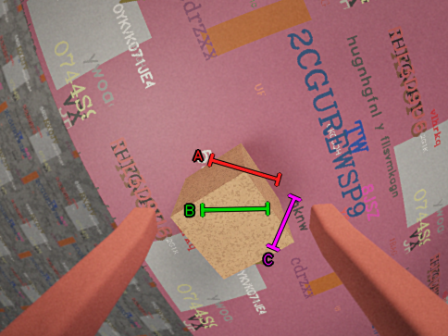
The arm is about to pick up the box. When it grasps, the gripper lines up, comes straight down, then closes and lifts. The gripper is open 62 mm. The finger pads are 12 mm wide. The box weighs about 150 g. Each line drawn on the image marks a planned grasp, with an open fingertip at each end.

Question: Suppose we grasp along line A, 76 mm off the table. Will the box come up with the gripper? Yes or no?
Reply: No
